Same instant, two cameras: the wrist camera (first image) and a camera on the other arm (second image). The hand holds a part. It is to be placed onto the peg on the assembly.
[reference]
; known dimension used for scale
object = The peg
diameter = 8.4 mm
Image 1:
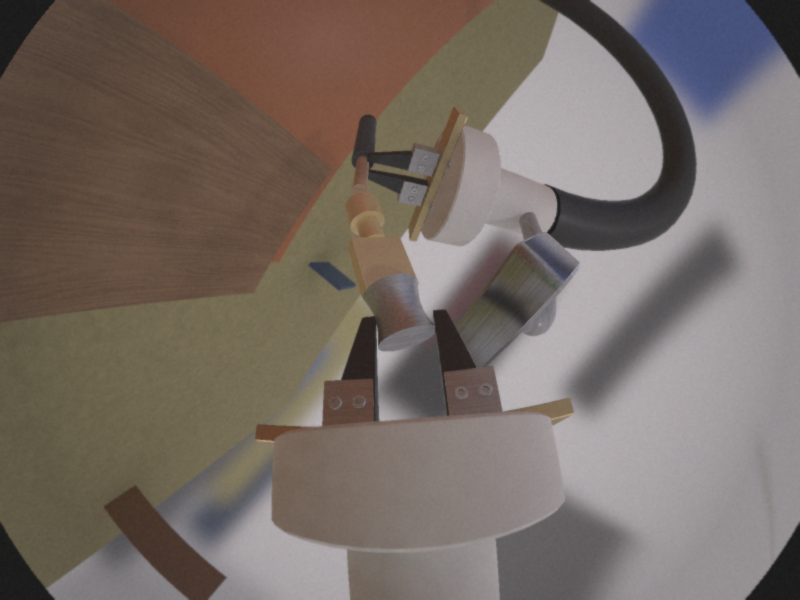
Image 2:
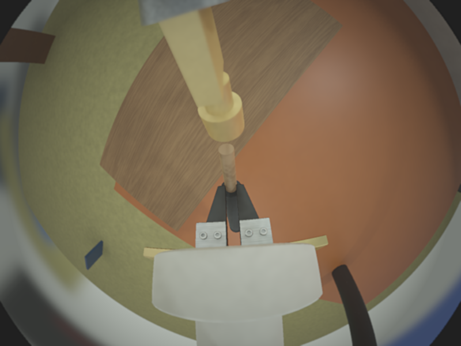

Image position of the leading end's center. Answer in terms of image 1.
[361, 204]

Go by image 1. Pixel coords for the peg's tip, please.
[359, 190]

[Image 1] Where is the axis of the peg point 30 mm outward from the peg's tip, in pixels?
[356, 222]

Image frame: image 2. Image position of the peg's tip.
[226, 149]

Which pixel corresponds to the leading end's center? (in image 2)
[225, 126]

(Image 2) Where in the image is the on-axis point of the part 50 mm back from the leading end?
[191, 15]

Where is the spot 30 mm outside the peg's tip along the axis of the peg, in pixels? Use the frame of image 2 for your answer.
[219, 97]

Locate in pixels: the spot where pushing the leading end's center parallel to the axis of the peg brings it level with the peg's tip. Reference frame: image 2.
[228, 150]

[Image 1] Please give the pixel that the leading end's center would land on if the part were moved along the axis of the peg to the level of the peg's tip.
[362, 188]

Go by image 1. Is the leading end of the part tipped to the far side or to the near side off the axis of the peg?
Near side

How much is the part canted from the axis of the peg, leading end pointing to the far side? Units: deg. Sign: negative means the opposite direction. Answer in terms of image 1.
-7

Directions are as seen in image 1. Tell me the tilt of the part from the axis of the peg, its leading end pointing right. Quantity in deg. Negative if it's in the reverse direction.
-16

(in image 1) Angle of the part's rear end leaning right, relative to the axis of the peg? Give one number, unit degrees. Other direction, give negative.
16

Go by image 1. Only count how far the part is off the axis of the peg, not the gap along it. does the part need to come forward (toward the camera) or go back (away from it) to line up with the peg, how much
back, 1.1 mm

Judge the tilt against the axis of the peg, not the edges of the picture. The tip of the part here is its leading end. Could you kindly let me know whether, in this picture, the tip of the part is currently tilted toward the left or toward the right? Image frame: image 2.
The tip is tilted toward the right.
